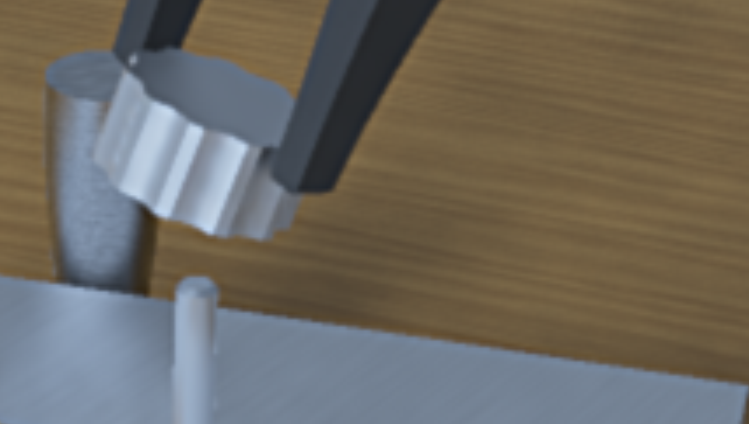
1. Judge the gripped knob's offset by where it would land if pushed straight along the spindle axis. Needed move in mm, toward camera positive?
-4 mm
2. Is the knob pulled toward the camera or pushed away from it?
pulled
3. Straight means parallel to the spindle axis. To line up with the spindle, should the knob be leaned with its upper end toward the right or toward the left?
Its upper end should be leaned toward the left.
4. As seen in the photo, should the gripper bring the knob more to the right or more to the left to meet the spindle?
It should bring it more to the right.
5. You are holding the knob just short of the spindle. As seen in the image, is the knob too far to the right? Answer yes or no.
No
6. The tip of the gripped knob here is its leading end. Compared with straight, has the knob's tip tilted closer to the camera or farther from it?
Closer to the camera.
